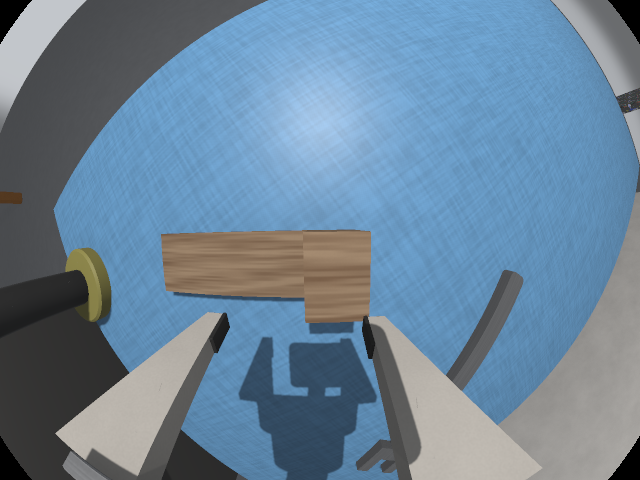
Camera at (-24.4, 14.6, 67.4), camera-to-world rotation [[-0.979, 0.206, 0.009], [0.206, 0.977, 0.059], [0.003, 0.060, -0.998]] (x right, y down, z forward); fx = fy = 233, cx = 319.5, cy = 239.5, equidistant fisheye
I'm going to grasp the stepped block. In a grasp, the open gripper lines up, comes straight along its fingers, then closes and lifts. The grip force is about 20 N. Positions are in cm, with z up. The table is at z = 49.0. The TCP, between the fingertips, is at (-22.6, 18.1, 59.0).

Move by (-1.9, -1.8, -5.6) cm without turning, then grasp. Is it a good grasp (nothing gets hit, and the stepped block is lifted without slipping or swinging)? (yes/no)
yes
